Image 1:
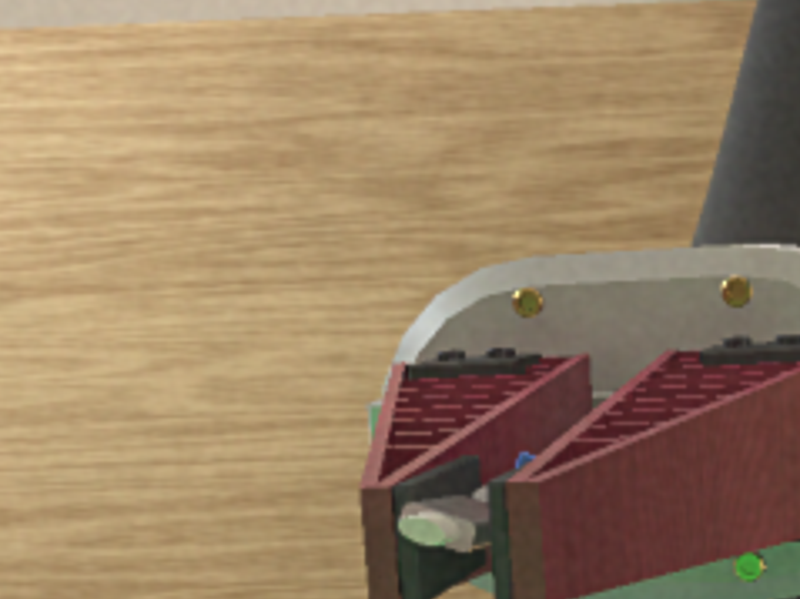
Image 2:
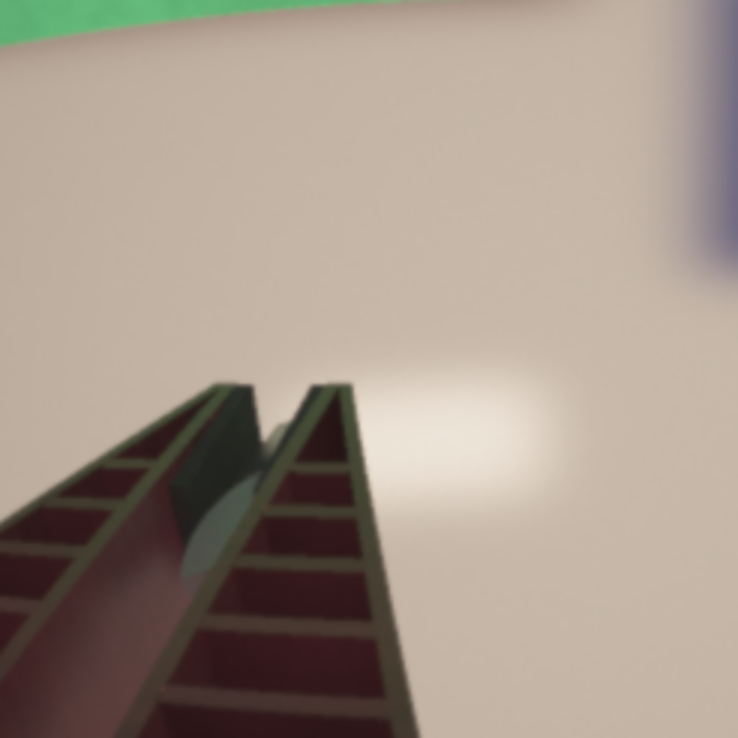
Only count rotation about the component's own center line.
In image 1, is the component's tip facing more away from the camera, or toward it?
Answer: Toward
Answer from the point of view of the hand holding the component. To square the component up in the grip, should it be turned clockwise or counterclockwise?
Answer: Clockwise
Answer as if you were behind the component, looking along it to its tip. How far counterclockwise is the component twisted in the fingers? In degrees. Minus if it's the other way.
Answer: 19
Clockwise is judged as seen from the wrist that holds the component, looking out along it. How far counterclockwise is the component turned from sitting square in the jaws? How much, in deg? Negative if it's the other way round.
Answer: 19
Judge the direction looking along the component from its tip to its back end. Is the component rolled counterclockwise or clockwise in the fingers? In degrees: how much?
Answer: Clockwise, 19°
